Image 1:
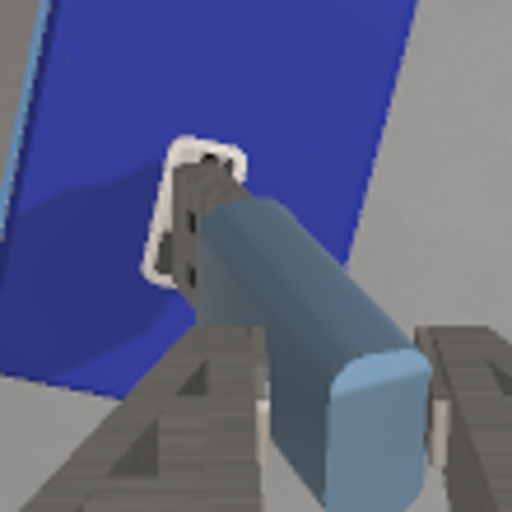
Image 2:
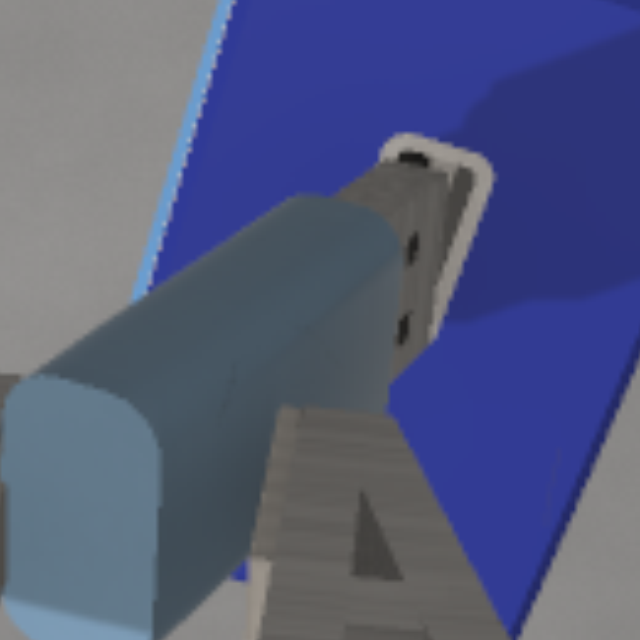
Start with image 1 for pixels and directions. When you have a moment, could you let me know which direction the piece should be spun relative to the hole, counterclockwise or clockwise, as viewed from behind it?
Clockwise
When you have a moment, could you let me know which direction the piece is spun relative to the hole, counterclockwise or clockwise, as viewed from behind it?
Counterclockwise
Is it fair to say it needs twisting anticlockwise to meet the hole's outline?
No
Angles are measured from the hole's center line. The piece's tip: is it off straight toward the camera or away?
Toward, by 4.5°.
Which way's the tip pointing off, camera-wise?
Toward the camera.
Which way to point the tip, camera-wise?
Away from the camera.
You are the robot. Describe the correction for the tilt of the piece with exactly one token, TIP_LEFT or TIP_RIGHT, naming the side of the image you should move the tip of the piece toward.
TIP_RIGHT
